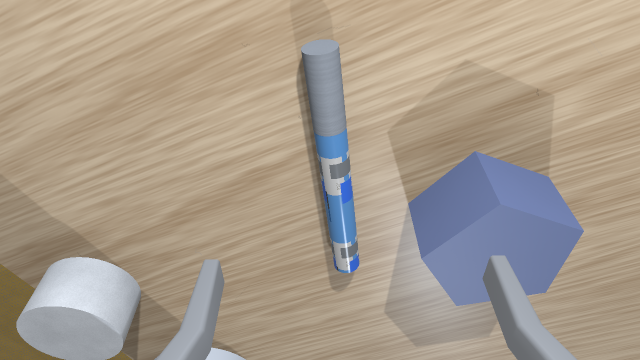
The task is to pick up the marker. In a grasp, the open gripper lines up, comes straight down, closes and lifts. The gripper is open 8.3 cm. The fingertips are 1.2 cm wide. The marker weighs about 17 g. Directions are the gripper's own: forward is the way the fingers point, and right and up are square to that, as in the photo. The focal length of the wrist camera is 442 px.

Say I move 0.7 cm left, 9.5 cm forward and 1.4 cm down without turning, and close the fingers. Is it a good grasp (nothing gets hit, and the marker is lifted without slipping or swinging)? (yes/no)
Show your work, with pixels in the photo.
Open fingertips: [243, 139] and [409, 137]
Their height above the table: 0.4 cm
Way in: clear.
The fingers overlap it by 1.2 cm from their tips.
Width at the pads: 1.7 cm
Once gripped, the pads press on it about 5° from head-on.
Weight: about 17 g
Center of mass: [335, 174], 2.0 cm horizontally from the middle of where it's gripped
The pads can hold that.
Answer: yes

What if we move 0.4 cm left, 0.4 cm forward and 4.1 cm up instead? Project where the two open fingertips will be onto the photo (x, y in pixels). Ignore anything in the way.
[185, 161] and [501, 156]

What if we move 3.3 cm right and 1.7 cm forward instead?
[325, 231] and [566, 227]
